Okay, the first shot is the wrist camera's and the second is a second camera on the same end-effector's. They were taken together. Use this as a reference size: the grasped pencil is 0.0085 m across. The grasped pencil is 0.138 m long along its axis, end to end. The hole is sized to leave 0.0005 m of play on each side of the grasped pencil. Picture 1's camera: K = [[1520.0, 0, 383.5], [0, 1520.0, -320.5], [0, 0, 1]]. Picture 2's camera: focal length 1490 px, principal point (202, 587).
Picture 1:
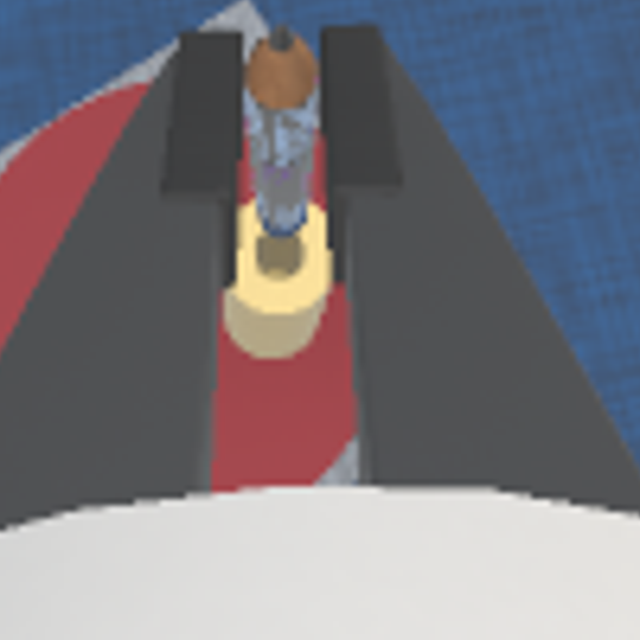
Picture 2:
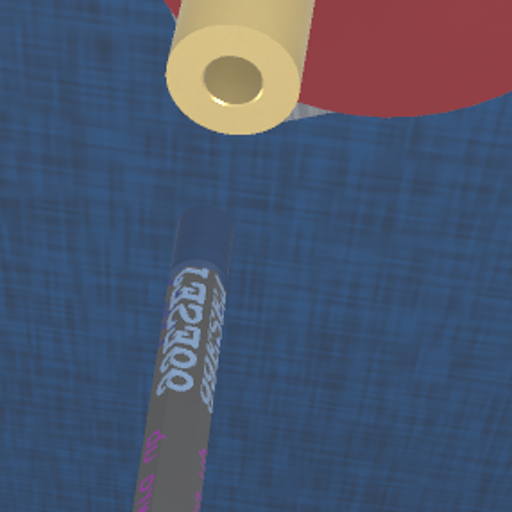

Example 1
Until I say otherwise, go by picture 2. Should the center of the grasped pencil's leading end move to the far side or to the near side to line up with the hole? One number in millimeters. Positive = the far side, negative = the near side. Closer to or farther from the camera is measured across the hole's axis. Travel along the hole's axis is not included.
-0.8
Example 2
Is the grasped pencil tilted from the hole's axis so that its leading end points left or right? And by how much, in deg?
left, 2 degrees
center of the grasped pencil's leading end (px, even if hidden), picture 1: (282, 212)
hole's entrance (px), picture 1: (279, 252)
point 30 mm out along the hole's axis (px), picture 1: (284, 217)
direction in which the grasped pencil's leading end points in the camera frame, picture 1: [-0.06, 0.44, 0.90]
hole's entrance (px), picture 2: (232, 81)
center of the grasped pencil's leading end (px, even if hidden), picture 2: (206, 223)
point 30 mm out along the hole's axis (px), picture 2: (205, 218)
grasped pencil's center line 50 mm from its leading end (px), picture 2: (170, 479)
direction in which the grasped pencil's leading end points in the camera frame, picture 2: [0.09, -0.81, 0.59]
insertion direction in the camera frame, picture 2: [0.15, -0.85, 0.51]
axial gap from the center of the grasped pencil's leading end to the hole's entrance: 30.2 mm
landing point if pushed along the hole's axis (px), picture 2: (233, 86)
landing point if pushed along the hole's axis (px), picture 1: (278, 248)
